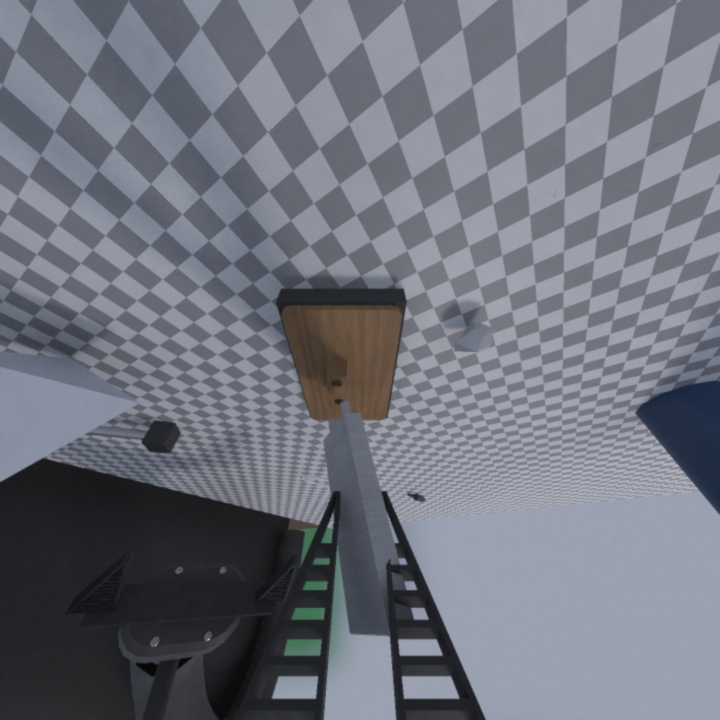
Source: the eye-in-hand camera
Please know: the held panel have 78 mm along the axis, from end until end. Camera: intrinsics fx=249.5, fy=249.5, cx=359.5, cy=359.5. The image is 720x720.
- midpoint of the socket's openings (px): (338, 393)
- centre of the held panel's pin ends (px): (337, 411)
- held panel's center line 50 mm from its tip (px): (359, 525)
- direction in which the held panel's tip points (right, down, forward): [-0.22, -0.74, 0.63]
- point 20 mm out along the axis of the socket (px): (335, 429)
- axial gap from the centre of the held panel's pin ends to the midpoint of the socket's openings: 8 mm
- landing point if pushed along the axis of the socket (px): (338, 397)
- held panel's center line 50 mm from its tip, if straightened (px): (329, 529)
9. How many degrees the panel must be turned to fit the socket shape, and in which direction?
26° counterclockwise
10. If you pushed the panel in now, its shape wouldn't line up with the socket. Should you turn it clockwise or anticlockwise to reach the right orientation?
Turn it anticlockwise.
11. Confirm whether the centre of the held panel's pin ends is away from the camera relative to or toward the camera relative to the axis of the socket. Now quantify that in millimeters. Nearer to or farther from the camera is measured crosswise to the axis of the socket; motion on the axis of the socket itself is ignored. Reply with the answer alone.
away, 4 mm
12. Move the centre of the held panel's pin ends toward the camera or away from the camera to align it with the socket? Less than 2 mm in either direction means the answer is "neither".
toward
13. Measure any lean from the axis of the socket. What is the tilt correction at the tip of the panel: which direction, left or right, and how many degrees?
Right, 13°
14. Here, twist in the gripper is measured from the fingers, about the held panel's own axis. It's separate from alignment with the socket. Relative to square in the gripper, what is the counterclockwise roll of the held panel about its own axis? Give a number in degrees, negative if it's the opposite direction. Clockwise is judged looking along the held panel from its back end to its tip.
-26
